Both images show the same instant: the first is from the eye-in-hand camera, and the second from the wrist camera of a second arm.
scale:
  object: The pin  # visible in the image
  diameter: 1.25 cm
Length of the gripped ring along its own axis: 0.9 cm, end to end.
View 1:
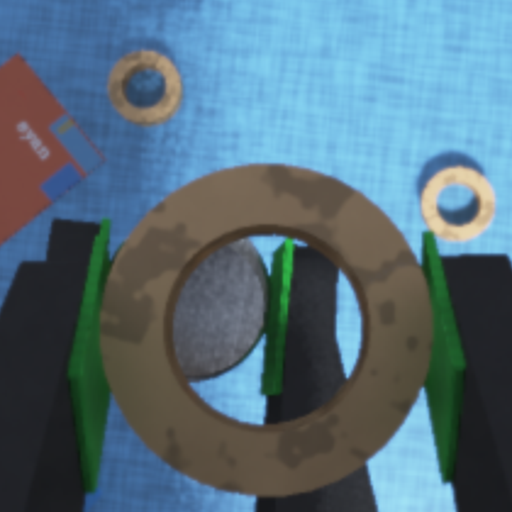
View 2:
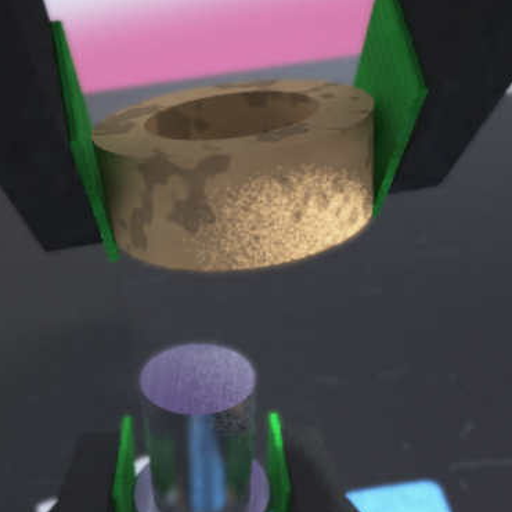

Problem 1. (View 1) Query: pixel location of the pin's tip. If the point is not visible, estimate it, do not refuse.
(196, 306)

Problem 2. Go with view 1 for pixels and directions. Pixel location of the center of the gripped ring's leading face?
(267, 329)

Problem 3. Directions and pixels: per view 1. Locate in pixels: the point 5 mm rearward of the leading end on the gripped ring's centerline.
(267, 328)

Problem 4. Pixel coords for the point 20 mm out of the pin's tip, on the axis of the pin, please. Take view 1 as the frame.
(209, 320)

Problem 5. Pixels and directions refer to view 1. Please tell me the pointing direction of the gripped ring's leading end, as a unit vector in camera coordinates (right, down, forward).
[-0.04, 0.08, 1.00]

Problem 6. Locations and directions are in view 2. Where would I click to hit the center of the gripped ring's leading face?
(242, 216)

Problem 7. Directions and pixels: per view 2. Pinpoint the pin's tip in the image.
(197, 377)

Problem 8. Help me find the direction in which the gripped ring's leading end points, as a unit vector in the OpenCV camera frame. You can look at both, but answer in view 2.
[0.10, 0.78, 0.62]

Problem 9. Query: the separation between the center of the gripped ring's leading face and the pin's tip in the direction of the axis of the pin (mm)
18.4 mm

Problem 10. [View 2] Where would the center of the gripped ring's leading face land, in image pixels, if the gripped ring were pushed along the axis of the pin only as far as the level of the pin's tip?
(240, 377)

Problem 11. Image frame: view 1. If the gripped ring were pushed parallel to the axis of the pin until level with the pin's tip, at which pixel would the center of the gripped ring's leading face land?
(245, 315)

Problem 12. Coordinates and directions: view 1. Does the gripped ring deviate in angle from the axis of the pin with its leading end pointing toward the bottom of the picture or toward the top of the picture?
Down

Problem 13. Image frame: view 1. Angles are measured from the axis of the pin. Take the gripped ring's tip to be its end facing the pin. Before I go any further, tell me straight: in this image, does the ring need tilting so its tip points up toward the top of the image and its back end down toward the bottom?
Yes

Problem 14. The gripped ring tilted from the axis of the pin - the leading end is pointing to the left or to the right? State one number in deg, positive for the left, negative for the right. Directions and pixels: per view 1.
-6

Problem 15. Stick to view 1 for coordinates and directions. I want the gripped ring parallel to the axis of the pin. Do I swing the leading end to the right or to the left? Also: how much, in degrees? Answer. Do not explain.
Left, 6°

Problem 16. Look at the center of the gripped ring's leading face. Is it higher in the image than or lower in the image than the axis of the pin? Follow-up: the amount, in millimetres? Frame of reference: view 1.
Lower, 0.8 mm

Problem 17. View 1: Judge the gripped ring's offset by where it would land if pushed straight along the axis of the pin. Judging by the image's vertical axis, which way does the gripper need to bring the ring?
Up
